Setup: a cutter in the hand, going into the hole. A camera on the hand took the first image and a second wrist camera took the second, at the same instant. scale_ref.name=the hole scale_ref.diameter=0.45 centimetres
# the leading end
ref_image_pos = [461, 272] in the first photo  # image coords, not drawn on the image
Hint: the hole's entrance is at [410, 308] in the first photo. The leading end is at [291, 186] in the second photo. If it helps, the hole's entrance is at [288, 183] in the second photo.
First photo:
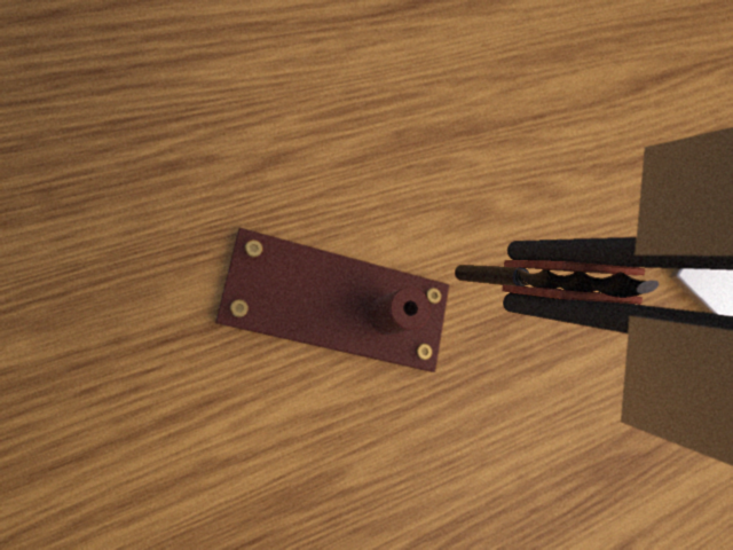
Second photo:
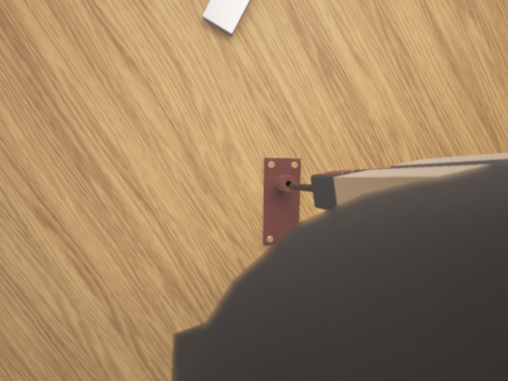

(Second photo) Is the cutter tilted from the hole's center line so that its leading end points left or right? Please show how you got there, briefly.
Leading end at [291, 186]
20 mm back along its center line: [309, 187]
If it were straight, that would be at [301, 188]
The difference has a component of 7.9 px right
At about 1.93 px/mm, that's 7.9 / 1.93 = 4.1 mm
Its tail end leans asin(4.1 / 20) = 12° that way, so its leading end points left
Answer: left

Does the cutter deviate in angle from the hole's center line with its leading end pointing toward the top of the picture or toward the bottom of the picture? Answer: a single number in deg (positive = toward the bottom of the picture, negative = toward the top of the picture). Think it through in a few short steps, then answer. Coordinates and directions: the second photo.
Leading end at [291, 186]
20 mm back along its center line: [309, 187]
If it were straight, that would be at [301, 188]
The difference has a component of 0.9 px toward the top of the picture
At about 1.97 px/mm, that's 0.9 / 1.97 = 0.5 mm
Its tail end leans asin(0.5 / 20) = 1° that way, so its leading end points toward the bottom of the picture
Answer: 1
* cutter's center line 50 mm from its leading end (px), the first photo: [599, 283]
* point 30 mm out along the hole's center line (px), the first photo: [458, 293]
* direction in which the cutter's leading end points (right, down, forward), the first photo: [-0.29, -0.05, 0.96]
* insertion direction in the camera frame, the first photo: [-0.31, 0.16, 0.94]
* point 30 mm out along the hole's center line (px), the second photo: [300, 186]
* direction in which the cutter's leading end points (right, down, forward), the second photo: [-0.29, -0.05, 0.96]
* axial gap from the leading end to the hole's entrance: 30.5 mm
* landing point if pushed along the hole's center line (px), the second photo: [281, 184]
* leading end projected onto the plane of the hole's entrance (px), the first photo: [412, 291]

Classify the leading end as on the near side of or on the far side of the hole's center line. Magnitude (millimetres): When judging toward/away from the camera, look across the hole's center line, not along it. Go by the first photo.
far side, 2.3 mm

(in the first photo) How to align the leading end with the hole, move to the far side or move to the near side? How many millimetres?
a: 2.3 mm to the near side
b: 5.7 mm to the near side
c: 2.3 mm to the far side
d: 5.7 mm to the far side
a
